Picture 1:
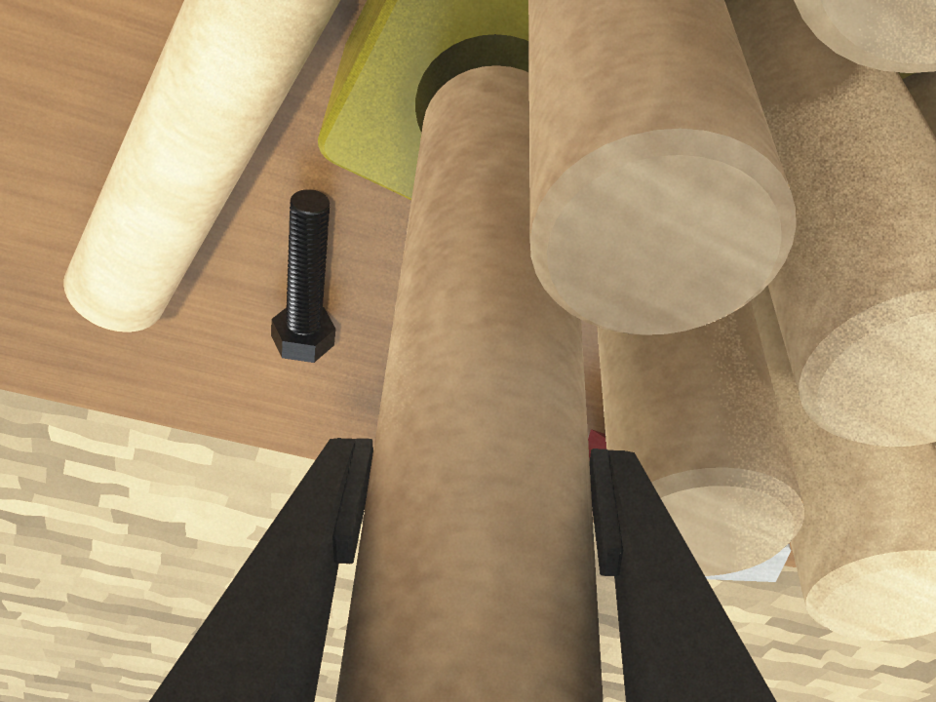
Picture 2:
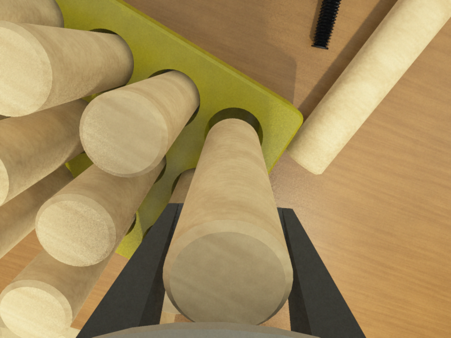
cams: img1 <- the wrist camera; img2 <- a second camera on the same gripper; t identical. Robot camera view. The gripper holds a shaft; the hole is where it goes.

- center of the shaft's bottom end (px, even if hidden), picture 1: (496, 128)
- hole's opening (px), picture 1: (494, 110)
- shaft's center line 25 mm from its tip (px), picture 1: (493, 199)
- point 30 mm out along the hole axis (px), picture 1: (491, 190)
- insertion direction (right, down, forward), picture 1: [0.04, -0.72, 0.69]
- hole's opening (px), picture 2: (233, 136)
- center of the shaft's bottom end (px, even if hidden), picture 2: (232, 144)
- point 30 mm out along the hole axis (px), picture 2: (233, 149)
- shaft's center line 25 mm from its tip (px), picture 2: (231, 156)
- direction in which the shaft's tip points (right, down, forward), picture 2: [0.03, -0.31, 0.95]
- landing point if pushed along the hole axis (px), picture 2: (232, 140)
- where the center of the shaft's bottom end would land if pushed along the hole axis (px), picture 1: (497, 102)

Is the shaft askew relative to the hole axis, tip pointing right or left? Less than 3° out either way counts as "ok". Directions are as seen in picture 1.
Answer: ok

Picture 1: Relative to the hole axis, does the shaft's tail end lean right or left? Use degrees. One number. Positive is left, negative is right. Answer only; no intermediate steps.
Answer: 0

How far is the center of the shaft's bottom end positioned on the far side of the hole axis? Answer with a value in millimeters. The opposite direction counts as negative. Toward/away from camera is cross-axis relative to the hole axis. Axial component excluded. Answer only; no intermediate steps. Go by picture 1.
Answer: -2.0

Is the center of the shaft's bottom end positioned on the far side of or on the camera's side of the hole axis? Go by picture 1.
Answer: camera's side

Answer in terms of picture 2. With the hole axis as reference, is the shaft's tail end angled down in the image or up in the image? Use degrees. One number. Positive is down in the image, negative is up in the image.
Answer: 0
